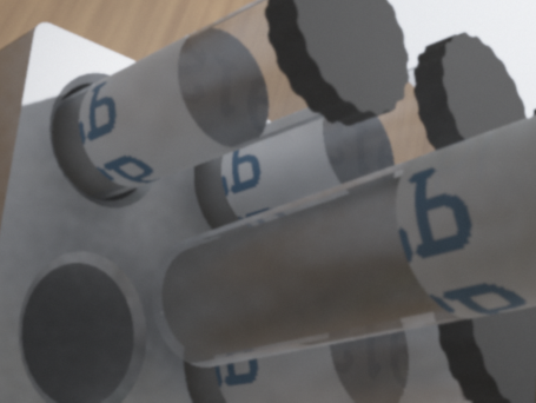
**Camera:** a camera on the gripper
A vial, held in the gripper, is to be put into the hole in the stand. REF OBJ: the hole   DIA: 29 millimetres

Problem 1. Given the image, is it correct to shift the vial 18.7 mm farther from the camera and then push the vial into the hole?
Not yet. That move goes the wrong way. Swing the vial's back end 4 deg farther from the camera, pivoting on its leading end. Move the vial 18.7 mm closer to the camera. Then slide it straight in.

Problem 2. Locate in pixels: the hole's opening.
(86, 331)

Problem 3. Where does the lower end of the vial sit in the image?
(199, 301)

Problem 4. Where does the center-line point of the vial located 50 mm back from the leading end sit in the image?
(370, 255)

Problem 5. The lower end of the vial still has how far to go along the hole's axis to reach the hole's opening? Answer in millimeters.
16.2 mm

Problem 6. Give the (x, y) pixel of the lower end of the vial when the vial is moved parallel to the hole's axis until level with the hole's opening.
(151, 312)

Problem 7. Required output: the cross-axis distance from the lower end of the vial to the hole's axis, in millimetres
18.7 mm
